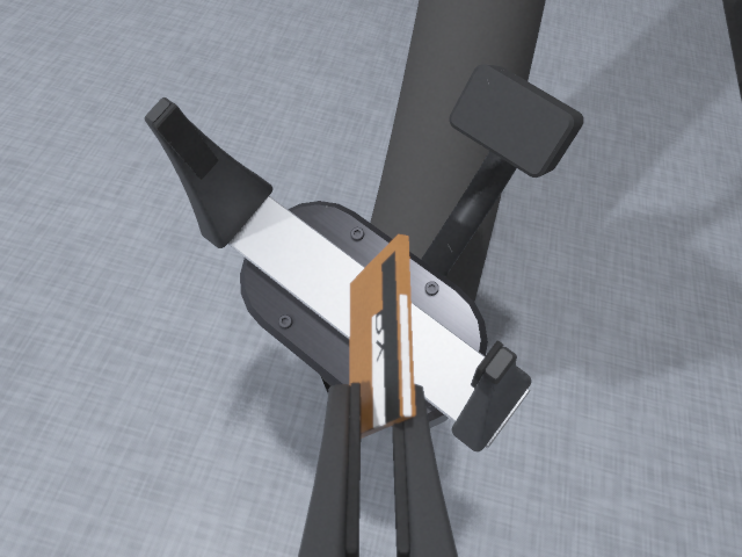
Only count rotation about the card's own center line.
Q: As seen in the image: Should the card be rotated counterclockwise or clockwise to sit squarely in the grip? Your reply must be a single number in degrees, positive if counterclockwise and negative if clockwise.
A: 23.1
